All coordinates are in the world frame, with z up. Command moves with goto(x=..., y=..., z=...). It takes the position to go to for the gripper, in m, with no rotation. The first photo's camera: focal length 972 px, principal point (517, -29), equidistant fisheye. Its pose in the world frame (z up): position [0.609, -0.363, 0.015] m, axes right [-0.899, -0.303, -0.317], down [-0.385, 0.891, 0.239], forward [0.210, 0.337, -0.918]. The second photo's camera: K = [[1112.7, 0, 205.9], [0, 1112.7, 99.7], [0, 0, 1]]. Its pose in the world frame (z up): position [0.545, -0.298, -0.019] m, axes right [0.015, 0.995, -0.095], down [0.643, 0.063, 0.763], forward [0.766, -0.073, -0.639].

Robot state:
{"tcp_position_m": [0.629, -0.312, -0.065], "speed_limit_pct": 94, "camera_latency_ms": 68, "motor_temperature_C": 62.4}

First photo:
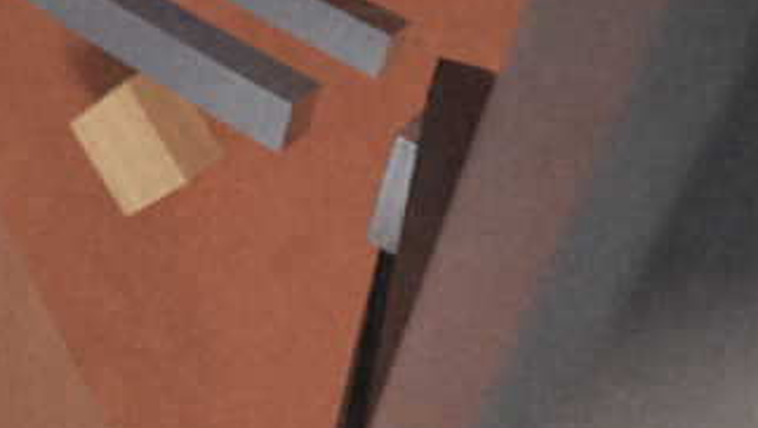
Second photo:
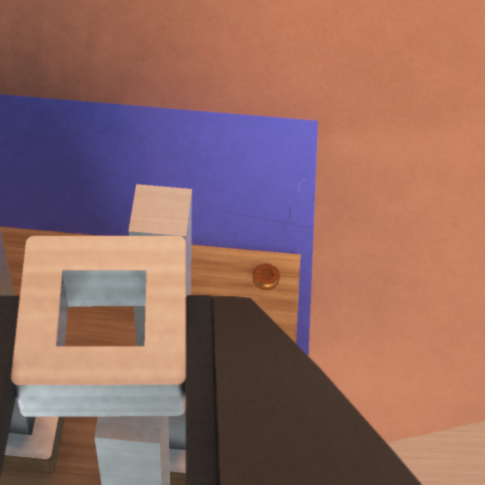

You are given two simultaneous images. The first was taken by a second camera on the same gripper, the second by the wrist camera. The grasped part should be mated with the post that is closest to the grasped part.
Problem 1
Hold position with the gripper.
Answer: goto(x=0.629, y=-0.312, z=-0.065)
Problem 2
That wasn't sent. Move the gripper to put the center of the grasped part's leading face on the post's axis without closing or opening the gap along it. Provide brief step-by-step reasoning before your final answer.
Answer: Now at [0.629, -0.312, -0.065]
Move by [0.000, 0.002, 0.000]
x: 0.629 + 0.000 = 0.629
y: -0.312 + 0.002 = -0.310
z: -0.065 + 0.000 = -0.065
So: goto(x=0.629, y=-0.310, z=-0.065)
